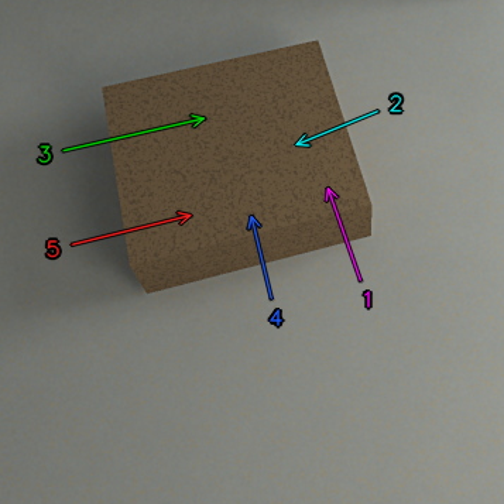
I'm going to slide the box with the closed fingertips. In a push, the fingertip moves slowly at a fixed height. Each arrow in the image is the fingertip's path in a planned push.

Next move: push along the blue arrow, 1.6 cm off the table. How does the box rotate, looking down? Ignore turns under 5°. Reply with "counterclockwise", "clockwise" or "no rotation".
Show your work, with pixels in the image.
The push goes from [271, 298] to [251, 216].
In the image, it goes mostly up.
The center of mass is at [236, 161].
The push's line passes through the center of mass.
Pushing up, through the center of mass, slides it with almost no turn.
Answer: no rotation
